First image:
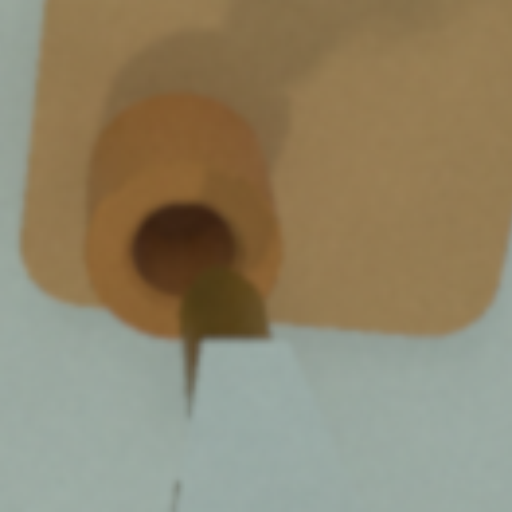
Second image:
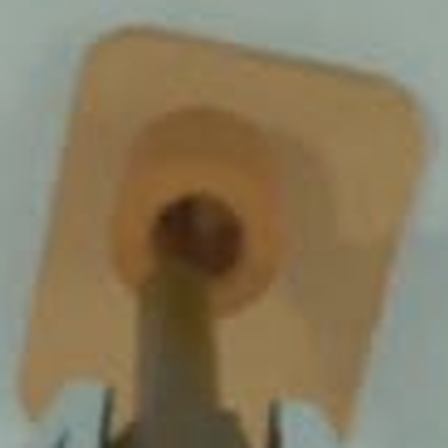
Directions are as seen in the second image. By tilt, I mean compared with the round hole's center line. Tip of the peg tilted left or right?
Left

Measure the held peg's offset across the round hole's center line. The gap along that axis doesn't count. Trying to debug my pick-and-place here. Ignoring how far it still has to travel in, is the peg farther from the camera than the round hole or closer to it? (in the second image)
Farther

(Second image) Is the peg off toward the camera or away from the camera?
away from the camera

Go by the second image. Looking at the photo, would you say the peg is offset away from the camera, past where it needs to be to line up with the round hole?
Yes

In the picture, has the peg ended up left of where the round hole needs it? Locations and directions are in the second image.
Yes

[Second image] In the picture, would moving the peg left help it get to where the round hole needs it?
No
